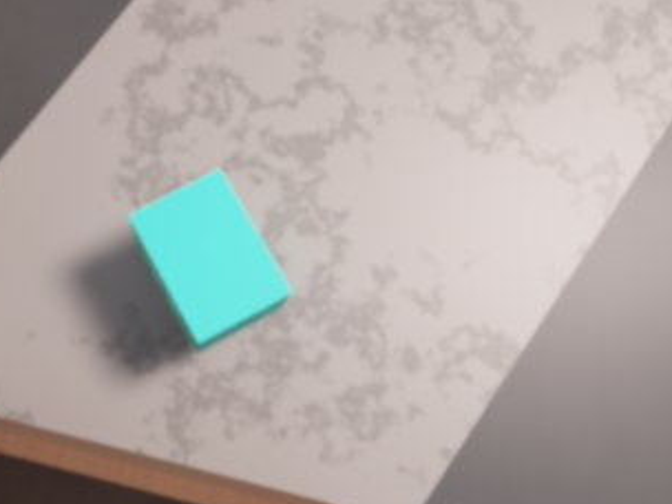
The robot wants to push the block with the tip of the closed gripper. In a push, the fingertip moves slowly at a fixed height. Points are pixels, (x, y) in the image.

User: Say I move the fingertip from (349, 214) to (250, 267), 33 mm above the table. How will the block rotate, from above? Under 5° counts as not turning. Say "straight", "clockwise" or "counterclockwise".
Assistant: clockwise
